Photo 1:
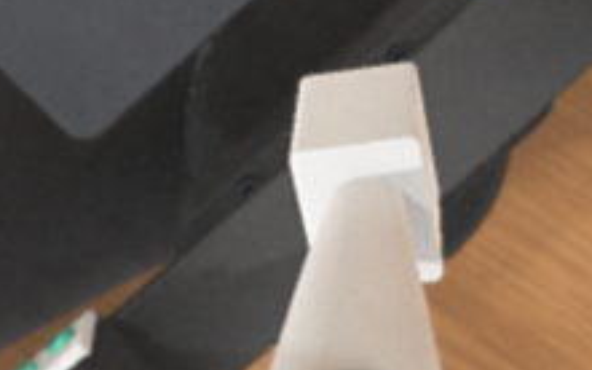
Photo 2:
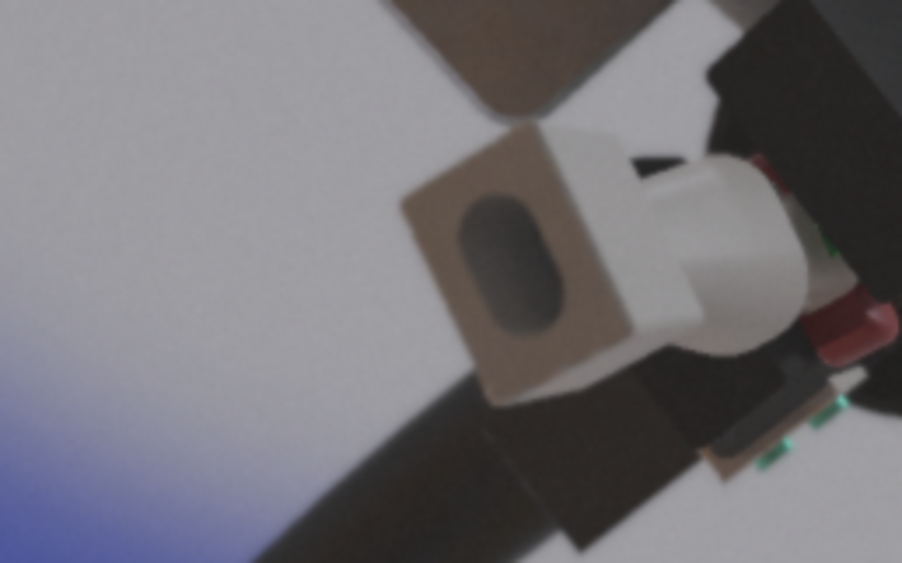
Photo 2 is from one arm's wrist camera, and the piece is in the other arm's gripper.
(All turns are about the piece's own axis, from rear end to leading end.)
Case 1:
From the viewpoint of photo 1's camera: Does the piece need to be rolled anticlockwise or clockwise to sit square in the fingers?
clockwise
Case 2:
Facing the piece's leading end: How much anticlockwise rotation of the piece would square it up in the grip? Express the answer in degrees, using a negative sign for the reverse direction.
11.3
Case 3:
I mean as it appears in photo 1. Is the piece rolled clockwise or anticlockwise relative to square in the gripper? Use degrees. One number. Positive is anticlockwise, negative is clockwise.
11.3
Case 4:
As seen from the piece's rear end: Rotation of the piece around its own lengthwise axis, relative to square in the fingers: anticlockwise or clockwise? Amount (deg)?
11.3° anticlockwise
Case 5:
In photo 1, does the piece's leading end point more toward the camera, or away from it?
away
